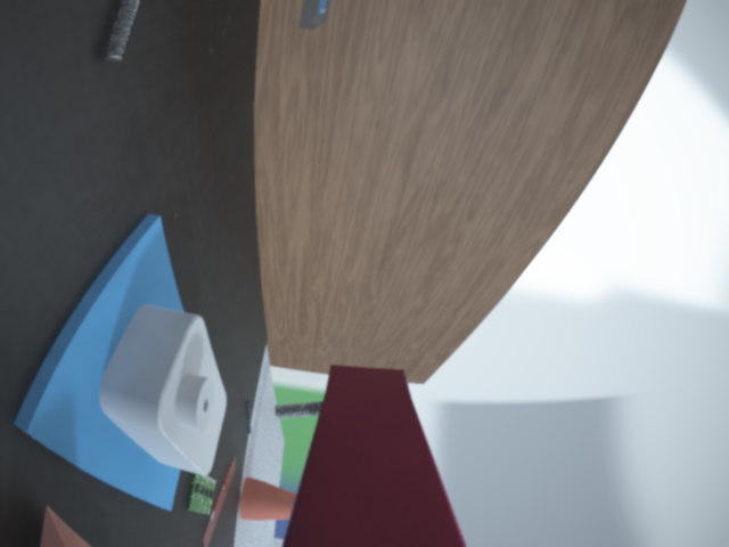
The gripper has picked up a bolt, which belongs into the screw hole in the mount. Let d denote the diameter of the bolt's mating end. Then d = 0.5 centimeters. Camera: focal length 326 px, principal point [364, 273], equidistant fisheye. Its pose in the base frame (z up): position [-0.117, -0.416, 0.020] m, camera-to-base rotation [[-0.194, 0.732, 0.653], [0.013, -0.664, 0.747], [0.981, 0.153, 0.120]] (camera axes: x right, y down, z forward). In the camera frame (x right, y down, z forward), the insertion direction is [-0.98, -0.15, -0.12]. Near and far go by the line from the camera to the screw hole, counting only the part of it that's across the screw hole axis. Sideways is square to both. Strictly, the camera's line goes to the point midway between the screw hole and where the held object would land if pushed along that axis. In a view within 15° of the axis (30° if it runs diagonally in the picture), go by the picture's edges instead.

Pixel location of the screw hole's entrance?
[206, 404]
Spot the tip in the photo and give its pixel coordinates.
[276, 411]
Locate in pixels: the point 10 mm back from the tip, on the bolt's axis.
[306, 409]
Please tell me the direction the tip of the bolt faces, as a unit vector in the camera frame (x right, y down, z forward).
[-0.99, 0.14, -0.04]
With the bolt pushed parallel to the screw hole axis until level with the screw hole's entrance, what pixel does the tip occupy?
[206, 398]
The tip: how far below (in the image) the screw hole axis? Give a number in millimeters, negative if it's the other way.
-2.3
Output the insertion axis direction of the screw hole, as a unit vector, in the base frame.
[0.00, 0.00, -1.00]
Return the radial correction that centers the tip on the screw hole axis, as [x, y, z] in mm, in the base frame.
[1.1, -2.0, 0.0]
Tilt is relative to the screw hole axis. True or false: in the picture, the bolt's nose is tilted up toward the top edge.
False
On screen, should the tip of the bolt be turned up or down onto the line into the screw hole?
up
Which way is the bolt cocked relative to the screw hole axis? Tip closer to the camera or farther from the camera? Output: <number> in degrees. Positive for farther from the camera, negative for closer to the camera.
11.6
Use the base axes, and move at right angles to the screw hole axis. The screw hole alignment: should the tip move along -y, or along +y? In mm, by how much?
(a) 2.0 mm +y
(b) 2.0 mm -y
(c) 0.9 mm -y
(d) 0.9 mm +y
b
